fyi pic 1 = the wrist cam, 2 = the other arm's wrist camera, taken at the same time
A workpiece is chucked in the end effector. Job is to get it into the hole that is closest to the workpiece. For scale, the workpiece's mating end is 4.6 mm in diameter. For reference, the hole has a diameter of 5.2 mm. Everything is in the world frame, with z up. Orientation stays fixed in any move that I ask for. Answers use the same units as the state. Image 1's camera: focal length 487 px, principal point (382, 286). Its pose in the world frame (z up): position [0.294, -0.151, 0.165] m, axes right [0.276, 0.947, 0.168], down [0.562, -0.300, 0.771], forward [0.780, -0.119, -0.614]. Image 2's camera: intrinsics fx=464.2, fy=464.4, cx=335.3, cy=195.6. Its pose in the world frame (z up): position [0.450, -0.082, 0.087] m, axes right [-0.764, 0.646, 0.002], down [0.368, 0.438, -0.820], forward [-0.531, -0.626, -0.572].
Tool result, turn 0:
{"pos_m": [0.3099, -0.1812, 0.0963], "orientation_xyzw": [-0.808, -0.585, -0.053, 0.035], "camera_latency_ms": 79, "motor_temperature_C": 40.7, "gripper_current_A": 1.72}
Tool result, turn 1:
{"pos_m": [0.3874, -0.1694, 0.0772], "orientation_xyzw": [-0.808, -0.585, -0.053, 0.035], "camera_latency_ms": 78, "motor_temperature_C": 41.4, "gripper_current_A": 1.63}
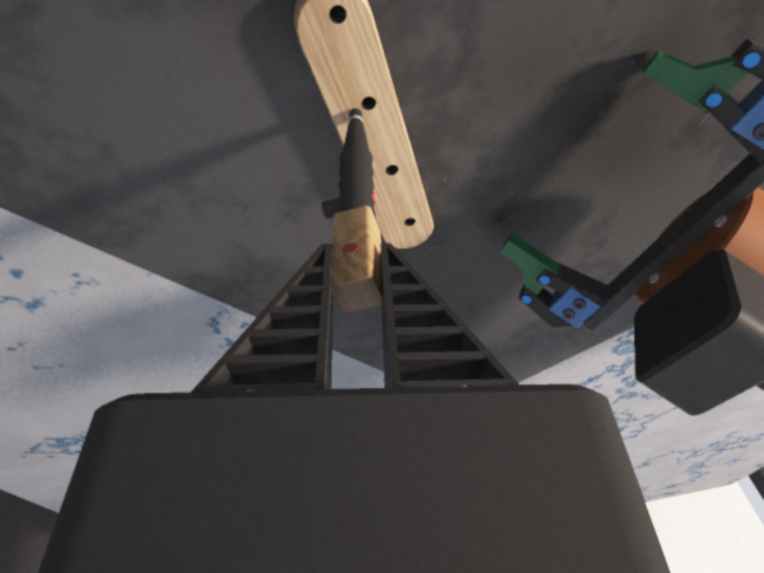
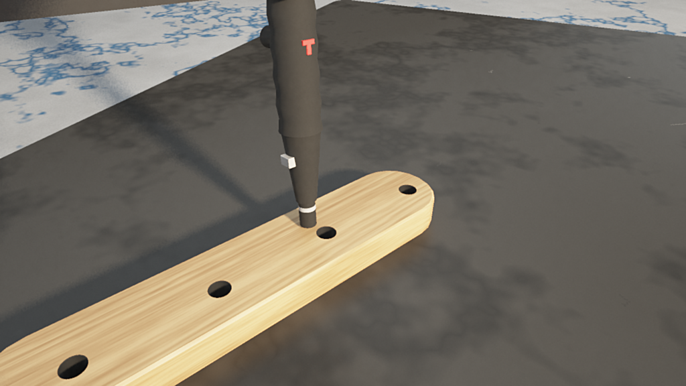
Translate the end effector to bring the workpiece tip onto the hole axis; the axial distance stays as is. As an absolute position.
[0.3857, -0.1638, 0.0772]

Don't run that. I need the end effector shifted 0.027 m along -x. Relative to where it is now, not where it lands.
[-0.0270, 0.0000, 0.0000]
